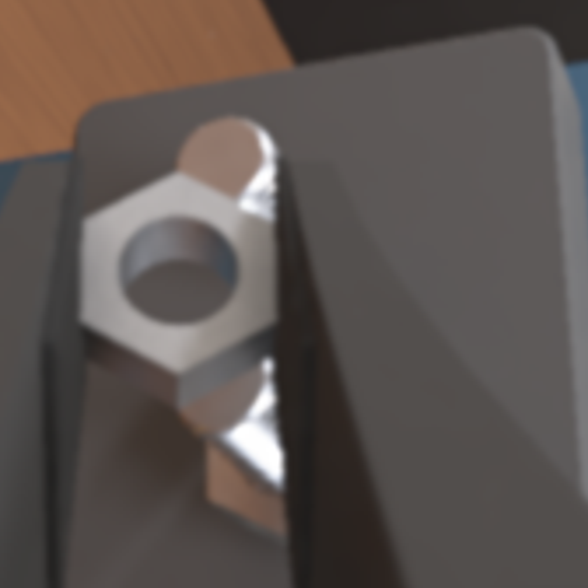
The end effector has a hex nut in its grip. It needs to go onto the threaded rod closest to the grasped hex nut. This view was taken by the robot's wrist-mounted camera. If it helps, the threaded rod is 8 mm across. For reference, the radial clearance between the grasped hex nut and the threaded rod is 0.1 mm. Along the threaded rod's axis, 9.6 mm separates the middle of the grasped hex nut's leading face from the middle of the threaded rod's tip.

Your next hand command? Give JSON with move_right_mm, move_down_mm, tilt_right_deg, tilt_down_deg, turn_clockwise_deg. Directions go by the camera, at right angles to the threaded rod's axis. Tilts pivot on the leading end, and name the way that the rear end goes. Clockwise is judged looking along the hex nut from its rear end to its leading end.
{"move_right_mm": -0.3, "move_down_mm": 1.7, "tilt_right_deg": -21, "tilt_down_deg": 1, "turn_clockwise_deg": 0}

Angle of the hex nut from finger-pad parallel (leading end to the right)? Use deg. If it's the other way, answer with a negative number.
0
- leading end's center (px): (178,311)
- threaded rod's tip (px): (220,382)
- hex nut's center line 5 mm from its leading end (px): (178,281)
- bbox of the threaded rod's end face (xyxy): [172, 333, 269, 431]
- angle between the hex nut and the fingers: 47 degrees
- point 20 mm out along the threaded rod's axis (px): (117,277)
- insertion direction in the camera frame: [0.35, 0.40, 0.84]
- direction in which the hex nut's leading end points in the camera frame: [0.00, 0.45, 0.89]
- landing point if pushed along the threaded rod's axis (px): (224,360)
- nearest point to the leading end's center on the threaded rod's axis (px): (174,335)
